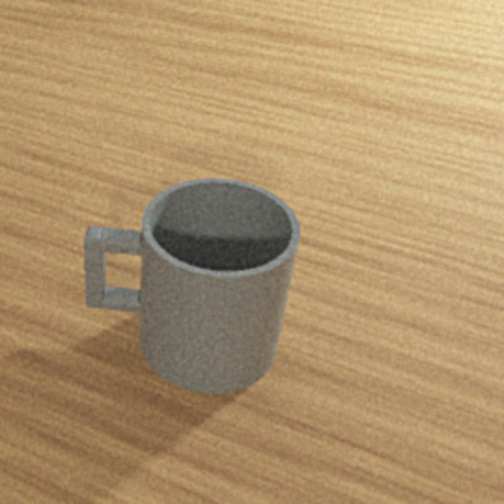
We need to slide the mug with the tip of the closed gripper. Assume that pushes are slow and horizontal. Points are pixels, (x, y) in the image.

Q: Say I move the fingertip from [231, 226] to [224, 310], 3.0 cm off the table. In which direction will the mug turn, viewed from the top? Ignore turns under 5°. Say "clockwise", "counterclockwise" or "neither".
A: clockwise
